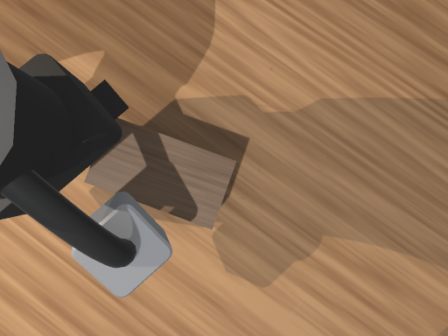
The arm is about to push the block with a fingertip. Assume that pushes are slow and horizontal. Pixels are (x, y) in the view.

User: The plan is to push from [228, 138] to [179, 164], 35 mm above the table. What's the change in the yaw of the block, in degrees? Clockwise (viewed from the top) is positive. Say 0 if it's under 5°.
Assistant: 26
